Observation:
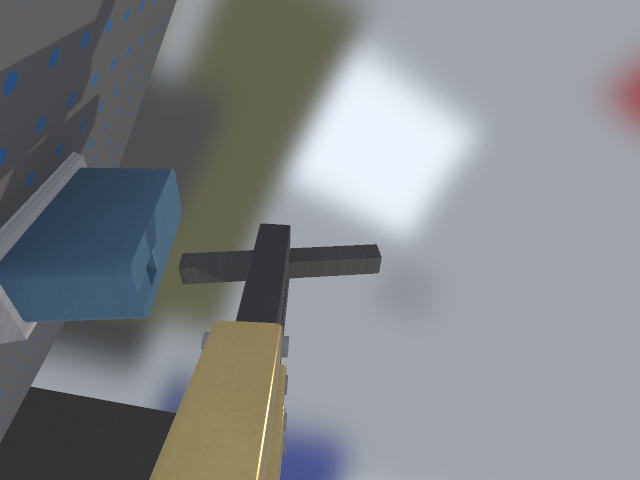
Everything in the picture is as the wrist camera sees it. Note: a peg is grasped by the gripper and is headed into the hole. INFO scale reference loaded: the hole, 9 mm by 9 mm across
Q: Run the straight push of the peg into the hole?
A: Yes. It's lined up and straight, so slide it straight in.
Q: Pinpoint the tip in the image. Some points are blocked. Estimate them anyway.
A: [182, 268]
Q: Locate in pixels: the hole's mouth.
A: [152, 268]
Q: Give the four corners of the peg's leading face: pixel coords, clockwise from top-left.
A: [182, 253], [186, 269], [182, 284], [178, 268]
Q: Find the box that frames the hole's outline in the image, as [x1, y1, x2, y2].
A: [146, 250, 157, 286]
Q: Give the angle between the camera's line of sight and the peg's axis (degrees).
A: 76
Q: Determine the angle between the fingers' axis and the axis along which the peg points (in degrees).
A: 97
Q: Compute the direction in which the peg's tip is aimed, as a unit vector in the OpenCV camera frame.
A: [-0.99, 0.05, -0.11]
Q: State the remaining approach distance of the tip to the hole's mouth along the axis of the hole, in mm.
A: 10.2 mm
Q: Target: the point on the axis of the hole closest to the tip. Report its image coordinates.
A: [182, 267]
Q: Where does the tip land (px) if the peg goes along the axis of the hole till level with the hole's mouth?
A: [152, 269]
